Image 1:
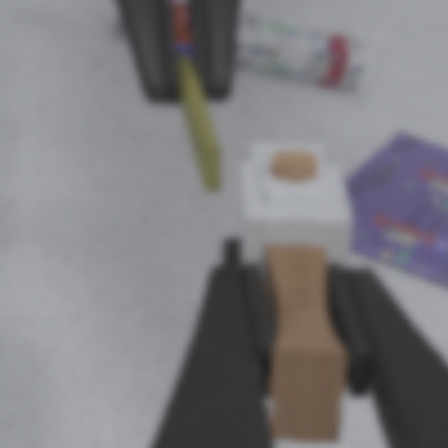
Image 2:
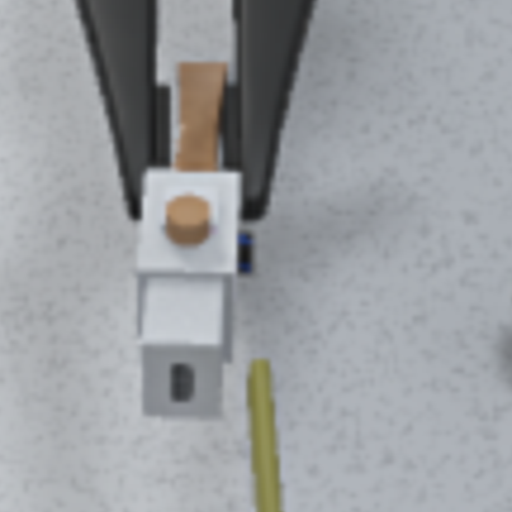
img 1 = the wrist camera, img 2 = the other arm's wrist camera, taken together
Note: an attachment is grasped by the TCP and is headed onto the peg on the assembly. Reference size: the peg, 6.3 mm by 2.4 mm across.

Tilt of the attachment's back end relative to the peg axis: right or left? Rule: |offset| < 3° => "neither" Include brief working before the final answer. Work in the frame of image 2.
Leading end at (180, 383)
50 mm back along its center line: (202, 97)
If it were straight, that would be at (167, 81)
The difference has a component of 33.3 px right
At about 7.57 px/mm, that's 33.3 / 7.57 = 4.4 mm
Its back end leans asin(4.4 / 50) = 5° that way, so its leading end points left
Answer: right
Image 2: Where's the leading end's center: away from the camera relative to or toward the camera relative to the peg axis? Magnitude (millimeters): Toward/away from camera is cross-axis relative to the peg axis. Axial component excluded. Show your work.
Image 2: leading end at (180, 383), peg at (258, 376)
Image 1: leading end at (283, 192), peg at (212, 169)
Let g be the gap along the axis, d the offset away from image 2's camera, and s the offset to the right in image 2
s ≈ -8.8 mm
In image 2 it looks 0.0 mm out along the axis: 0.79 g - 0.62 d - 0.02 s = 0.0
In image 1 it looks 5.3 mm out along the axis: 0.32 g + 0.88 d - 0.34 s = 5.3
Solving: g = 1.4 mm, d = 2.1 mm
Answer: away, 2.1 mm
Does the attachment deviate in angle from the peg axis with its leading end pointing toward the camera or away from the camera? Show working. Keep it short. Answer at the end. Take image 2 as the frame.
Leading end at (180, 383)
50 mm back along its center line: (202, 97)
If it were straight, that would be at (167, 81)
The difference has a component of 16.9 px away from the camera
At about 5.76 px/mm, that's 16.9 / 5.76 = 2.9 mm
Its back end leans asin(2.9 / 50) = 3° that way, so its leading end points toward the camera
Answer: toward
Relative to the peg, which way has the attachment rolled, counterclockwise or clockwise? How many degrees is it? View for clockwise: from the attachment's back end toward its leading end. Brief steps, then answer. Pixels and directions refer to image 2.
Across its leading end, its midline runs from (141, 381) to (220, 384)
Matched to the peg, that would run from (141, 380) to (220, 386)
So it's rolled about 3° clockwise
Answer: clockwise, 3°
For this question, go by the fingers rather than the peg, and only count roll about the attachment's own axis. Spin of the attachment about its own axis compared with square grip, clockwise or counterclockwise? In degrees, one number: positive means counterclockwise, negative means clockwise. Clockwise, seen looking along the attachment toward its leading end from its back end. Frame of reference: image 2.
0
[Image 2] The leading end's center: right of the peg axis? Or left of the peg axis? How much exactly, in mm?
left, 8.8 mm
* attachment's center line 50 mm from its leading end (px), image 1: (306, 390)
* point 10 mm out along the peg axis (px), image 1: (220, 195)
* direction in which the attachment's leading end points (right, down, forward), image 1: [0.02, -0.31, 0.95]
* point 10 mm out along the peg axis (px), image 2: (253, 308)
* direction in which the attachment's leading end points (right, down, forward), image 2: [-0.07, 0.77, -0.63]
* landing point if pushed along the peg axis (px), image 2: (181, 392)
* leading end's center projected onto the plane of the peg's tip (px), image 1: (281, 188)
